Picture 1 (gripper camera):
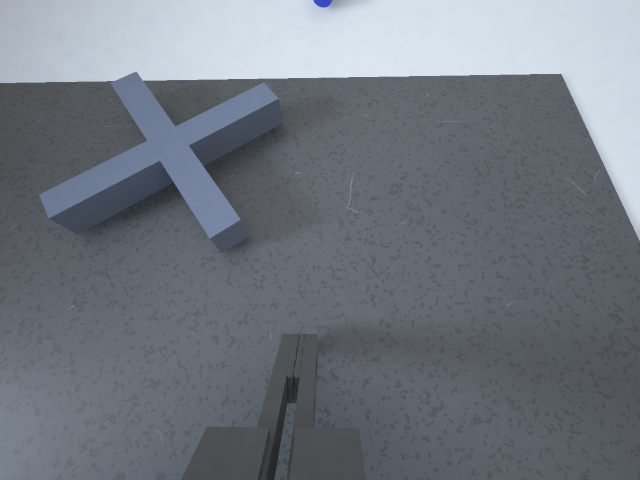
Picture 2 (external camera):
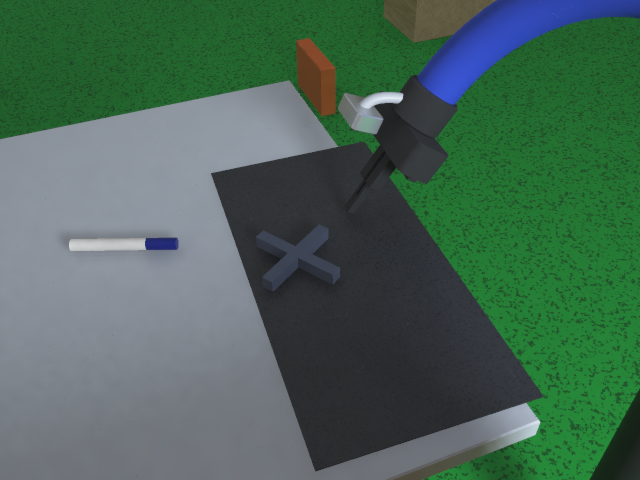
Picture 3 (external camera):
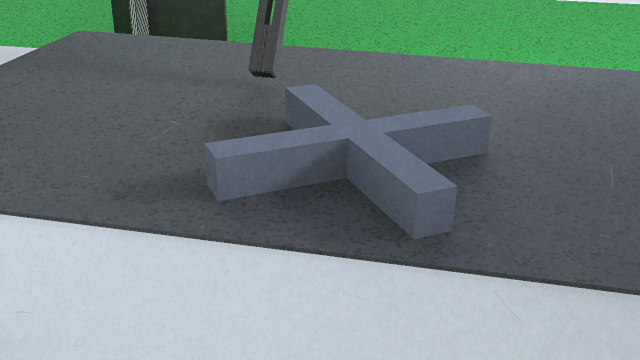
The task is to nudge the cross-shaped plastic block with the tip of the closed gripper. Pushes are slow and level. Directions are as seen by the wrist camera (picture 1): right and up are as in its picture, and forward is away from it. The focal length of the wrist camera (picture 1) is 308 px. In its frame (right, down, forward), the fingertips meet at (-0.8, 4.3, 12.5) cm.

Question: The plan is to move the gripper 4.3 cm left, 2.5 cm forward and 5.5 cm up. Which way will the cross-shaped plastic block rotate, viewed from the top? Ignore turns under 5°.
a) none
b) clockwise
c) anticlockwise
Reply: a

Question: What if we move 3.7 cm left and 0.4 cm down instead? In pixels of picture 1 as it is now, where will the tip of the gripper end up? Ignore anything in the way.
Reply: (209, 355)

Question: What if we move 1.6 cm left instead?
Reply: (261, 344)
